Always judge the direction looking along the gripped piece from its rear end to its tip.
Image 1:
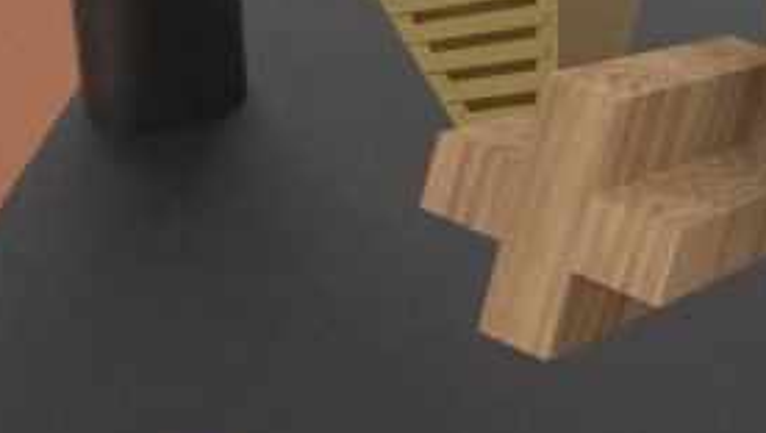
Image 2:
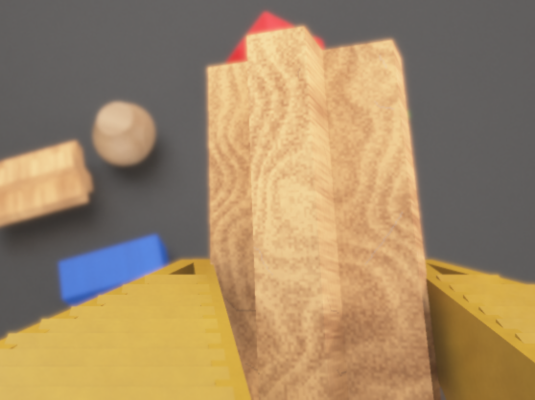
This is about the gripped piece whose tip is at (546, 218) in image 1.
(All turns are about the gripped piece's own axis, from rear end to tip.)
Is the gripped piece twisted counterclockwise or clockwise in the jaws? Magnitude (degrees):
counterclockwise, 26°
